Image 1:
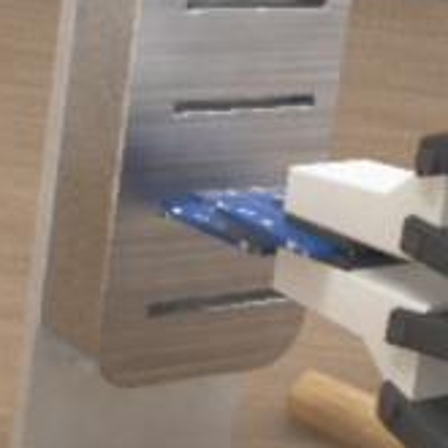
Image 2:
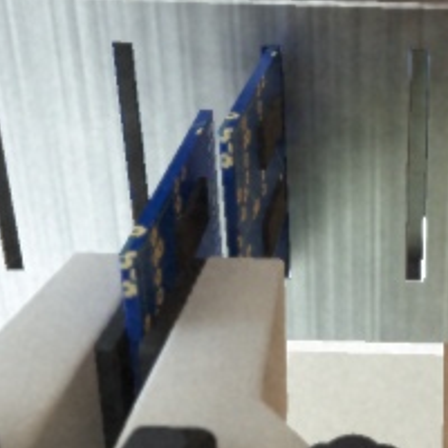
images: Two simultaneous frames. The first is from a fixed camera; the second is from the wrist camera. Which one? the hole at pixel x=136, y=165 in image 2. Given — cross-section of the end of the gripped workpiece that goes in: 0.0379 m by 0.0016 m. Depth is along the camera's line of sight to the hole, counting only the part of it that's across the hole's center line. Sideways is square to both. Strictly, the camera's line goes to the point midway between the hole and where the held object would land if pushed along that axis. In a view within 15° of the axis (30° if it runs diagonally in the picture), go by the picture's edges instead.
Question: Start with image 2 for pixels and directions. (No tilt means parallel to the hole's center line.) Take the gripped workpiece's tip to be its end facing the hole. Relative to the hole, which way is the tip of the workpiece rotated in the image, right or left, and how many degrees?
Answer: Left, 2 degrees
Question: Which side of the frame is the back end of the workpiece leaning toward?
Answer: Right
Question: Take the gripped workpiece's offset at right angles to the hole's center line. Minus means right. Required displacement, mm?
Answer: 15 mm
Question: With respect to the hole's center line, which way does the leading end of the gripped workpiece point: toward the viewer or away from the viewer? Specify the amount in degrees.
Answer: 0°
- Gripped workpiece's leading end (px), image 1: [261, 190]
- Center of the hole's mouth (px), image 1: [246, 104]
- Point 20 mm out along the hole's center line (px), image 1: [310, 128]
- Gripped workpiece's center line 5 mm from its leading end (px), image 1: [277, 198]
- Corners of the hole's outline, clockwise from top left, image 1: [175, 102], [315, 94], [313, 106], [173, 114]
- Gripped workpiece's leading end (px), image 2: [215, 232]
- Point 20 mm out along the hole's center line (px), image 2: [87, 229]
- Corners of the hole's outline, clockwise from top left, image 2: [113, 43], [131, 44], [156, 274], [140, 273]
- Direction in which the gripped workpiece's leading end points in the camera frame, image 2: [-0.02, -0.40, 0.92]
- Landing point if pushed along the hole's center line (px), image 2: [234, 191]
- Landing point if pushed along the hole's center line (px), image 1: [222, 174]
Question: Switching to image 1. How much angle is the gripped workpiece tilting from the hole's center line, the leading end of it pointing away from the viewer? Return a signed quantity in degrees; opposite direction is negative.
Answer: 1
